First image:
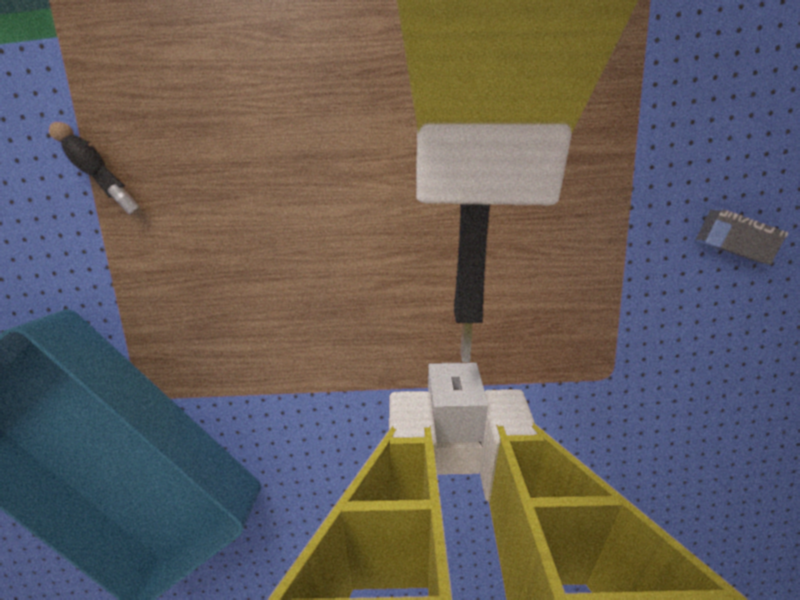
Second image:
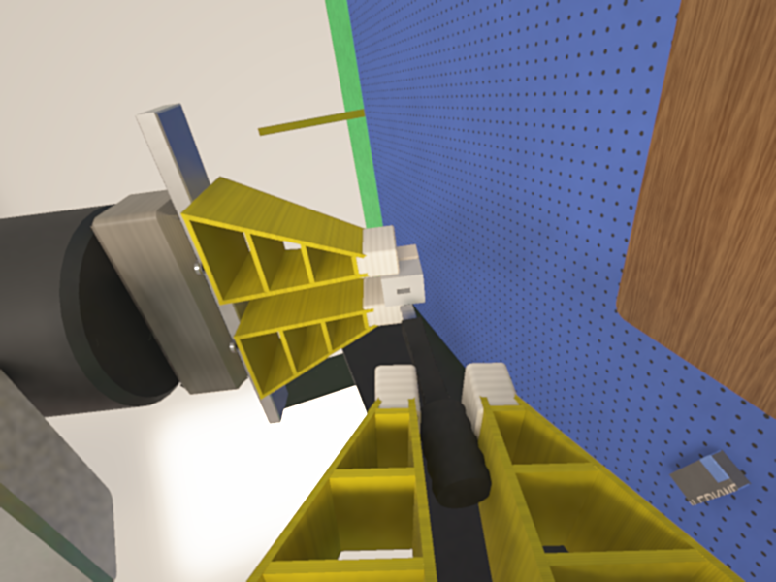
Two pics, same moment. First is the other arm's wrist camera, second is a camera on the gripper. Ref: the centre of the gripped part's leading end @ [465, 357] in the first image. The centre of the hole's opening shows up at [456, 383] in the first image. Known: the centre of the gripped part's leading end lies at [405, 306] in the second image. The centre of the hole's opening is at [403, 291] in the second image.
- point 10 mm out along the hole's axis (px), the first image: [459, 347]
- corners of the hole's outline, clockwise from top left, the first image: [450, 376], [459, 376], [462, 390], [453, 390]
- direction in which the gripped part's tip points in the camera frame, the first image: [0.01, 0.91, 0.42]
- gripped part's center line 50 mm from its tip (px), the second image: [446, 434]
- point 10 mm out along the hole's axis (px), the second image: [406, 308]
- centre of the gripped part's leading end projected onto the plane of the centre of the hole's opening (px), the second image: [403, 294]
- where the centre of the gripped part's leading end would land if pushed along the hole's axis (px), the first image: [462, 383]
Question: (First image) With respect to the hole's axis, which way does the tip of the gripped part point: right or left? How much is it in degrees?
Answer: right, 1°
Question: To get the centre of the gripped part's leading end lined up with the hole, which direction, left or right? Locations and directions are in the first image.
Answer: left
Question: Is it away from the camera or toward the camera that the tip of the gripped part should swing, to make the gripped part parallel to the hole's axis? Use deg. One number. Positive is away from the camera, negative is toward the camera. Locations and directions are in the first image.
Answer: 5
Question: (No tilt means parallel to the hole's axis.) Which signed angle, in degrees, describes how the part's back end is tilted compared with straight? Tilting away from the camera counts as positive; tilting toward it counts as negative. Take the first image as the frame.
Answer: +5°
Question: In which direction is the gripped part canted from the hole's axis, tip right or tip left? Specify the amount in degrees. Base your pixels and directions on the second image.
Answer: left, 5°
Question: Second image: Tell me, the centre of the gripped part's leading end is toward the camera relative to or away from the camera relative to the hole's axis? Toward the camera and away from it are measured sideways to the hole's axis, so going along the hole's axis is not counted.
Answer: away
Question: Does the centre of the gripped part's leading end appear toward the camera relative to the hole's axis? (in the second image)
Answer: no
